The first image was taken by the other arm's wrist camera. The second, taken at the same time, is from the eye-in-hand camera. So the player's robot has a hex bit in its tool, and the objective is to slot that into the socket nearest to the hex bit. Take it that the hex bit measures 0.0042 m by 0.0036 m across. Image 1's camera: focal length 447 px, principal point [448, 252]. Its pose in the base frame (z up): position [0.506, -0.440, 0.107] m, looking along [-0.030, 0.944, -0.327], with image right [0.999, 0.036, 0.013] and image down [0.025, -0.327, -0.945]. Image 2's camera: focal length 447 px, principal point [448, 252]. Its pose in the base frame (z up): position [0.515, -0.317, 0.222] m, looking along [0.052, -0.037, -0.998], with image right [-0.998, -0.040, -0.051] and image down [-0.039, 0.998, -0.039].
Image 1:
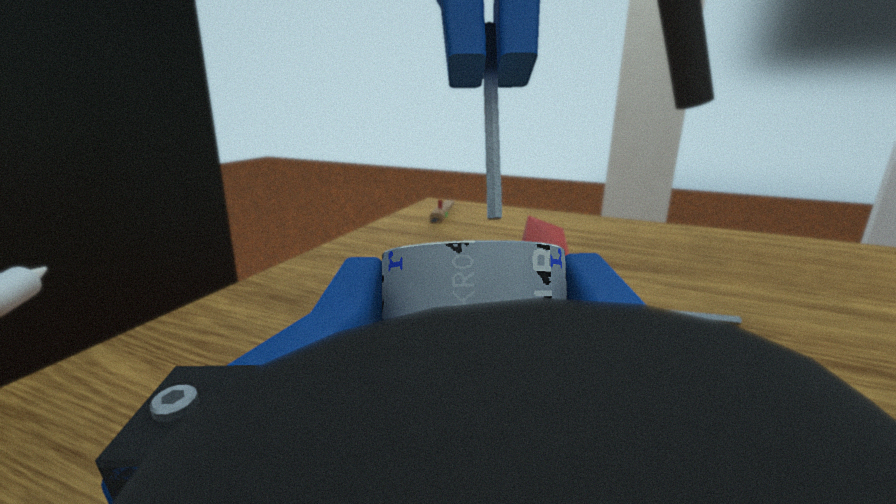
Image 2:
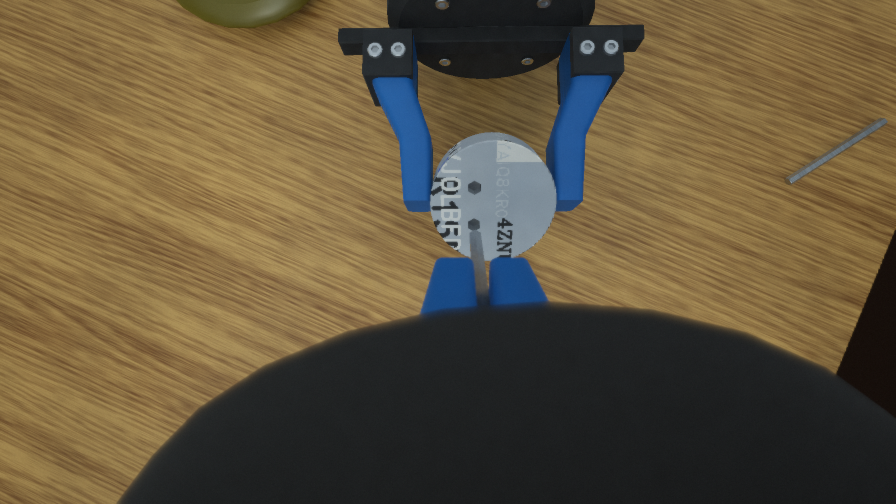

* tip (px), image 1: [494, 218]
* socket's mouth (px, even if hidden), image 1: [495, 256]
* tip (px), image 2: [475, 235]
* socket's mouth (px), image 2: [474, 224]
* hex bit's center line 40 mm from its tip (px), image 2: [481, 297]
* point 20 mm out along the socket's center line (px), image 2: [476, 248]
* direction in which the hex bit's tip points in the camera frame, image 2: [0.02, -0.41, 0.91]
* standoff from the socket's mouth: 9.7 mm
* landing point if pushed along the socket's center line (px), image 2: [474, 224]
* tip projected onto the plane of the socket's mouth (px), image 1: [495, 256]
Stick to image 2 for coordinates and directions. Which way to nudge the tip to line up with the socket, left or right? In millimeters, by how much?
0.0 mm
